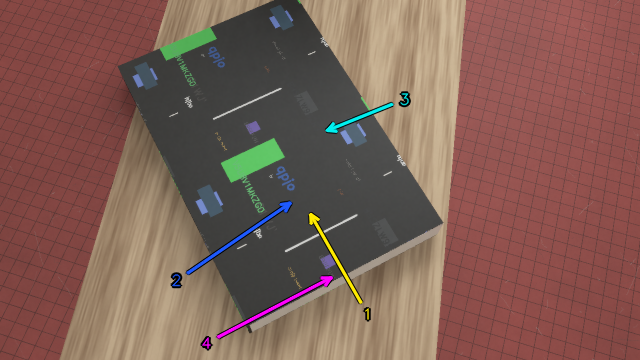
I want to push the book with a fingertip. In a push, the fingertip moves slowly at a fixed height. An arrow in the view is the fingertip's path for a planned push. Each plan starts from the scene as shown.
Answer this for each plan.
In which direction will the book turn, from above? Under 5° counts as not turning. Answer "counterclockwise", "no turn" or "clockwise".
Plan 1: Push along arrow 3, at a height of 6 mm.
no turn
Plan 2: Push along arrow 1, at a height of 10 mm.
no turn
